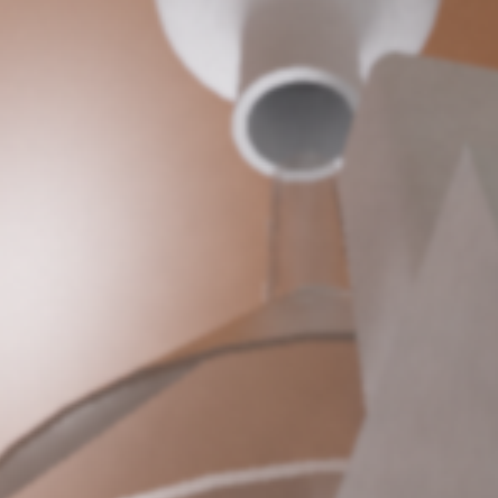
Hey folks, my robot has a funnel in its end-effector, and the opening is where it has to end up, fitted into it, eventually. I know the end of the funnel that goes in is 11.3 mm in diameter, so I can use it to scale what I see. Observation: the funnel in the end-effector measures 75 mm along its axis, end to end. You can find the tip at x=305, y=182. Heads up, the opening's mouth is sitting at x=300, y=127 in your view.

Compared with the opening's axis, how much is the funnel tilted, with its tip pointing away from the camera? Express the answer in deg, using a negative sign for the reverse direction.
5
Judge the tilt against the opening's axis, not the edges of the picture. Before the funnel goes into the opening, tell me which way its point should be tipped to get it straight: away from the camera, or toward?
Toward
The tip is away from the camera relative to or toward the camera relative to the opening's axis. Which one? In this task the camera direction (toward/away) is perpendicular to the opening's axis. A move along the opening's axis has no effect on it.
away
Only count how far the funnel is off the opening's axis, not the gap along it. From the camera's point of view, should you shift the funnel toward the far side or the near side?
The near side
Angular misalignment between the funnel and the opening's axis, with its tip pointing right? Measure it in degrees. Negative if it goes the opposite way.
-2
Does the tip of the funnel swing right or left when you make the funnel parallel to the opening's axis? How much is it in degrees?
right, 2°
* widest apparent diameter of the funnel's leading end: 71 px
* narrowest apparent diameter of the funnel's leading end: 59 px
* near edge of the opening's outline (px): x=299, y=79
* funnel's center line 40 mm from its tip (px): x=322, y=406
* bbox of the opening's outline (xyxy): [245, 79, 355, 171]
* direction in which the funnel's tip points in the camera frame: [-0.02, -0.54, 0.84]
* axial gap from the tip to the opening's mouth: 0.52 cm
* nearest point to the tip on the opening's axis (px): x=300, y=150
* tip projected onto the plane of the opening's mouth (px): x=305, y=159
